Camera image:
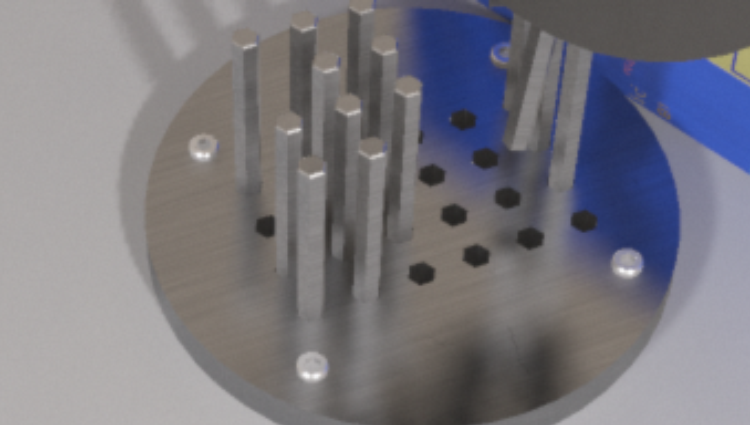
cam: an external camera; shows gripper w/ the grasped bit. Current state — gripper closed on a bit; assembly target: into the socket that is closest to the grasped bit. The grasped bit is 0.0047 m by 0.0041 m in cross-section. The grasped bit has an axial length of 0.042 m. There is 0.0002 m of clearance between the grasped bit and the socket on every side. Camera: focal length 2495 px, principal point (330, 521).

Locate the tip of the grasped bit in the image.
(516, 142)
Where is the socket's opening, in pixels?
(507, 197)
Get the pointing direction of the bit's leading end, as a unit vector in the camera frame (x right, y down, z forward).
[-0.11, 0.56, 0.82]
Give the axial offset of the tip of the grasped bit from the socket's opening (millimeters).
13.1 mm
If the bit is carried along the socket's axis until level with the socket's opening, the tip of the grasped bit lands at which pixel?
(510, 193)
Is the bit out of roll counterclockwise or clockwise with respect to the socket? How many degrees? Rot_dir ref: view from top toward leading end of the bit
clockwise, 17°
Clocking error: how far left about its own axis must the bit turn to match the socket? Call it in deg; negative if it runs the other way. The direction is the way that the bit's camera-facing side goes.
-17
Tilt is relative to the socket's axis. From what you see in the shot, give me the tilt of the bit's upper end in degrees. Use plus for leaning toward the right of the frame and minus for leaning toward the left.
5°
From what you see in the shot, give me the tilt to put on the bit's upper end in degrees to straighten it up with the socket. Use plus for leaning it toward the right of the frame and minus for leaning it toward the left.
-5°
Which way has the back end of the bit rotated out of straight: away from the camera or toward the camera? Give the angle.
Away from the camera, 4°
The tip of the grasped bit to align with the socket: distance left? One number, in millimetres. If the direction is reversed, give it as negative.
+0.3
